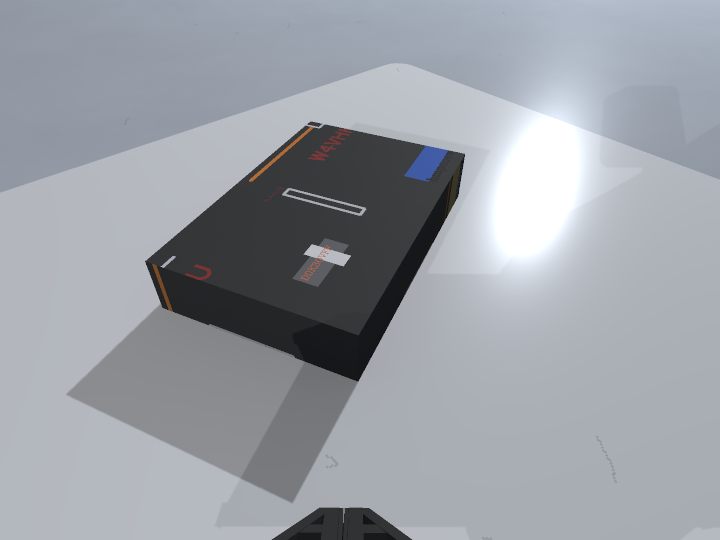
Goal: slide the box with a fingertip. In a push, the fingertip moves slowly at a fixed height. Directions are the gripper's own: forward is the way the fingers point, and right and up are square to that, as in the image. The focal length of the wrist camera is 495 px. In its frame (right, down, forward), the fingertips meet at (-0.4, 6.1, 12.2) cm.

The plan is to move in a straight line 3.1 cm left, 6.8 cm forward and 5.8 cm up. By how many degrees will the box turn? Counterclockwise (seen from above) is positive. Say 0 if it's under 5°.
-13

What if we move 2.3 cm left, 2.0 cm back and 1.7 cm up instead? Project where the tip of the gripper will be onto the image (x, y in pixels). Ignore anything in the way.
(226, 488)
